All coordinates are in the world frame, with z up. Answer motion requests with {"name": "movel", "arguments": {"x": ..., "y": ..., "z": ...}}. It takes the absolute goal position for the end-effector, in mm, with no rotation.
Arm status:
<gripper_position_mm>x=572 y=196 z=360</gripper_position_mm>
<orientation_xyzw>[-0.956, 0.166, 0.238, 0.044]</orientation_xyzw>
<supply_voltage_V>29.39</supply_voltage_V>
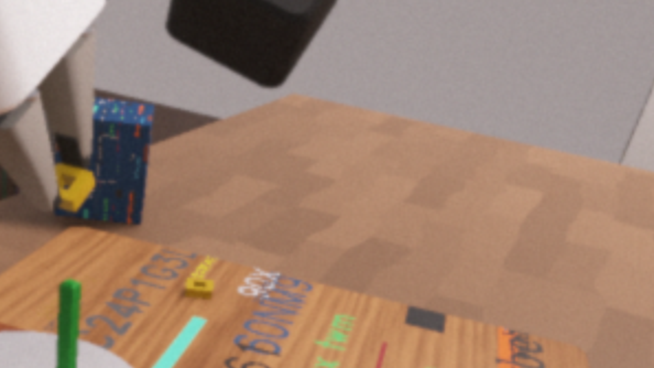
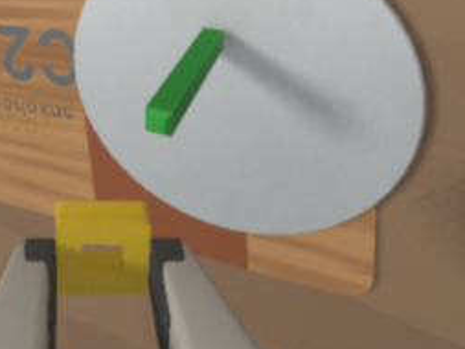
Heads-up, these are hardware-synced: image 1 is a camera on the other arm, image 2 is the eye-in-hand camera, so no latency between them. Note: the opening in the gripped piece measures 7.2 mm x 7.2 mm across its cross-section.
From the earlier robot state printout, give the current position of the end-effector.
x=572 y=196 z=360
